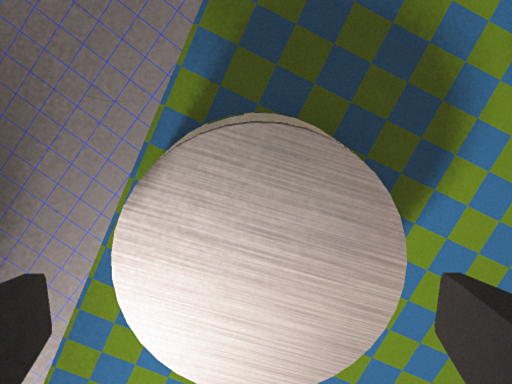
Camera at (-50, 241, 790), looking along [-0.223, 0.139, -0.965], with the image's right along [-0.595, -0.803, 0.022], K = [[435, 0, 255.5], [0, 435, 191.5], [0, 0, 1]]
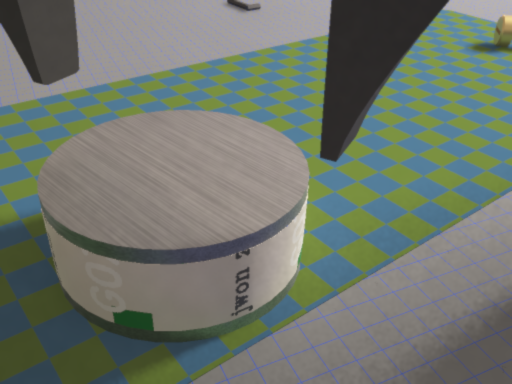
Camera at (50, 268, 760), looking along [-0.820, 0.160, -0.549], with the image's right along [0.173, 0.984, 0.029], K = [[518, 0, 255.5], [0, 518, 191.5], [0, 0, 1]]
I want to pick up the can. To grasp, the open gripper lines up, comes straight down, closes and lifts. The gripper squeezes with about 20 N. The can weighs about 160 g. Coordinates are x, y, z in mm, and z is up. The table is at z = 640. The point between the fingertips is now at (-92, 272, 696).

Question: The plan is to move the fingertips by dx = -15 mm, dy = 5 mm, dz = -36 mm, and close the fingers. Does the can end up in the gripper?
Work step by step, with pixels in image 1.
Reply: Open fingertips: (118, 288) and (401, 287)
Their height above the table: 21 mm
Way in: clear.
The fingers overlap it by 14 mm from their tips.
Width at the pads: 83 mm
Once gripped, the pads press on it about 5° from head-on.
Weight: about 160 g
Center of mass: (258, 247), 13 mm horizontally from the middle of where it's gripped
The pads can hold that.
Answer: Yes.
